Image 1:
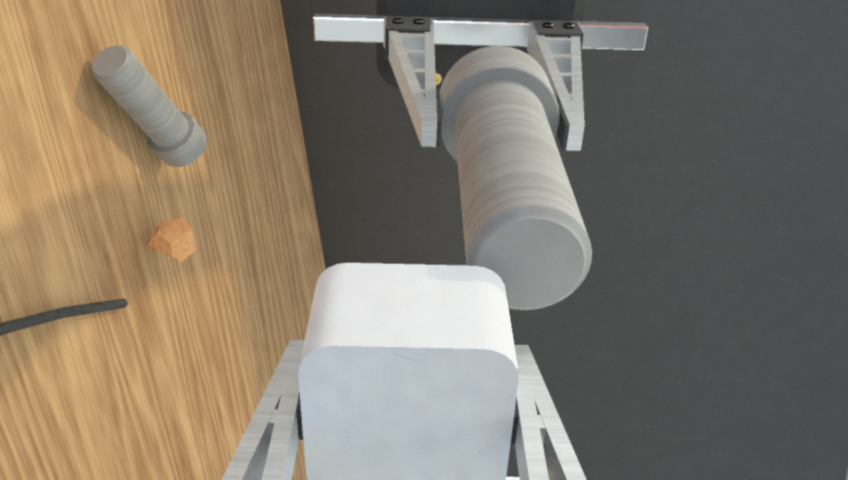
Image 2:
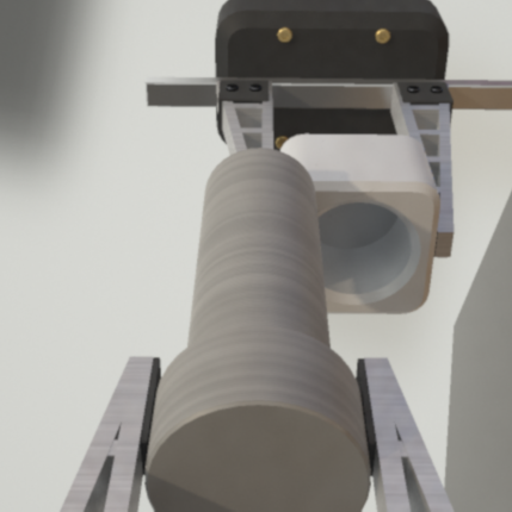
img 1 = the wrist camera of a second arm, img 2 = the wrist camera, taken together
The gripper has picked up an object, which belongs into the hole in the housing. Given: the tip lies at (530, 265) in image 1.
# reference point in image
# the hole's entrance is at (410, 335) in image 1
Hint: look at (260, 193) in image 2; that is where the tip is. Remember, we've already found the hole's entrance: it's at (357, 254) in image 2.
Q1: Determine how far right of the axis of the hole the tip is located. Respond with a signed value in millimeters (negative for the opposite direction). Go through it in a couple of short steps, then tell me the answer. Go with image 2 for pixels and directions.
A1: Tip at (260, 193), hole at (357, 254)
Gap along the axis ≈ 1.5 mm
Pushed straight in, it lands at (260, 190)
Its miss has a component of 91.5 px left
Scale that way ≈ 3.99 px/mm
Offset = 91.5 / 3.99 = 22.9 mm
Answer: -22.9

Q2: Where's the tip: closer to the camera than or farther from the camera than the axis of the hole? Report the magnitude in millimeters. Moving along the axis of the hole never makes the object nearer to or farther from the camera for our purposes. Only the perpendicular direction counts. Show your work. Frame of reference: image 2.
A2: Image 2: tip at (260, 193), hole at (357, 254)
Image 1: tip at (530, 265), hole at (410, 335)
Let g be the gap along the axis, d the offset away from image 2's camera, and s the offset to the right in image 2
s ≈ -22.9 mm
In image 2 it looks -18.3 mm out along the axis: 0.56 g + 0.83 d + 0.07 s = -18.3
In image 1 it looks 15.2 mm out along the axis: 0.63 g - 0.77 d + 0.08 s = 15.2
Solving: g = 1.3 mm, d = -21.0 mm
Answer: 21.0 mm closer
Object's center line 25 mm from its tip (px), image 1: (517, 206)
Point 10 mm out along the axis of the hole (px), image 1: (410, 307)
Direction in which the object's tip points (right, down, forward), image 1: [0.00, 0.53, -0.85]
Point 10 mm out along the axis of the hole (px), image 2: (360, 276)
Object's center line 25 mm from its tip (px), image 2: (259, 249)
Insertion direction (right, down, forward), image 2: [-0.01, -0.52, 0.85]
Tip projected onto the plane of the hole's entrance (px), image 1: (530, 269)
